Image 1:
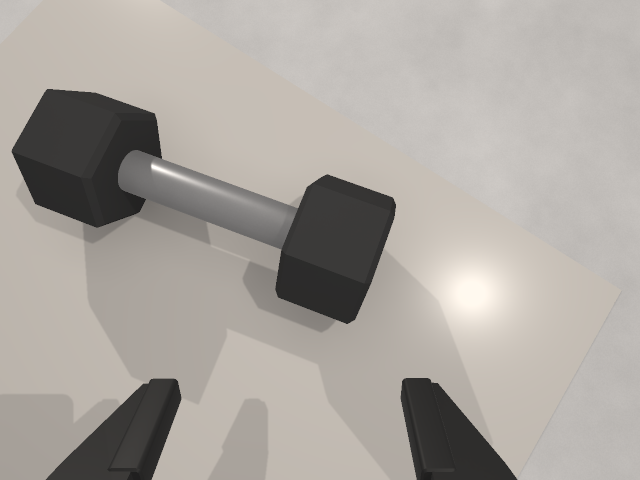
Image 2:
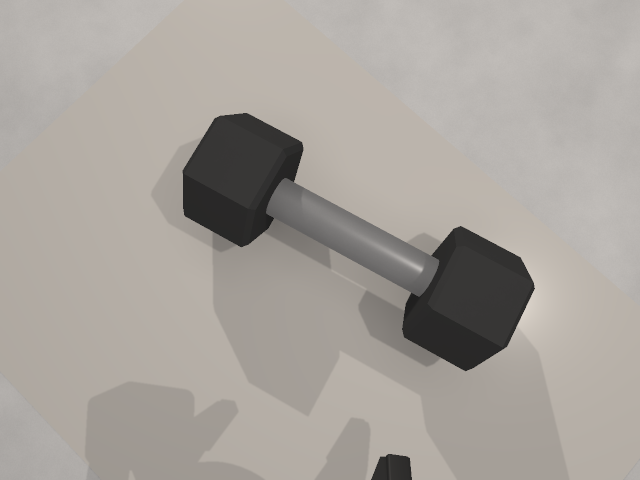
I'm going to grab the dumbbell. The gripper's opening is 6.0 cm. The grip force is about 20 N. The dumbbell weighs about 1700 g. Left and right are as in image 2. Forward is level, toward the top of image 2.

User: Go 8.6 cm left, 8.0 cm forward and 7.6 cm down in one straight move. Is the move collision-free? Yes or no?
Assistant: Yes
